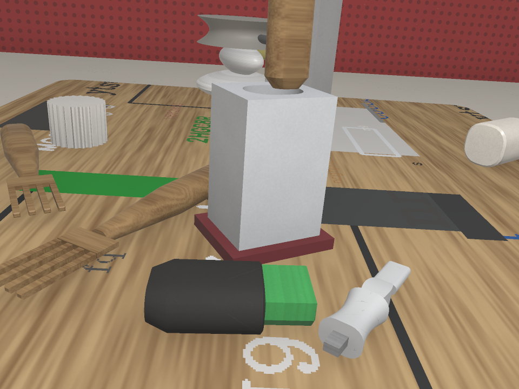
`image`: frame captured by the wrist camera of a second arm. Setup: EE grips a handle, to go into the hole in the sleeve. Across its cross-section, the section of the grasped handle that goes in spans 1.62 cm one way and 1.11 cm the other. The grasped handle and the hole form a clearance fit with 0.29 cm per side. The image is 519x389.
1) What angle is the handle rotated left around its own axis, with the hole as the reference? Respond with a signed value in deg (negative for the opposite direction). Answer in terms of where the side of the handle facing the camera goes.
+2
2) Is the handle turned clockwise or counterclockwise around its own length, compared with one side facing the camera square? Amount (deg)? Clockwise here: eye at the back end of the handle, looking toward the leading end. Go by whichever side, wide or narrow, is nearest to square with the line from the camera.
counterclockwise, 29 degrees
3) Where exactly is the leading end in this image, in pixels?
[285, 87]
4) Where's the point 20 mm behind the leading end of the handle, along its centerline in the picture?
[289, 28]
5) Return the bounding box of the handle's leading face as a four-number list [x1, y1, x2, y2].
[272, 86, 298, 89]
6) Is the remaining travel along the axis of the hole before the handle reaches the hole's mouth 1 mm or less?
yes
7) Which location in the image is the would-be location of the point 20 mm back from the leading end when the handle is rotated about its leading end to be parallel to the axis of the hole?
[291, 28]
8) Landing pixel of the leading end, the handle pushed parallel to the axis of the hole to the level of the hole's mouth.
[285, 89]
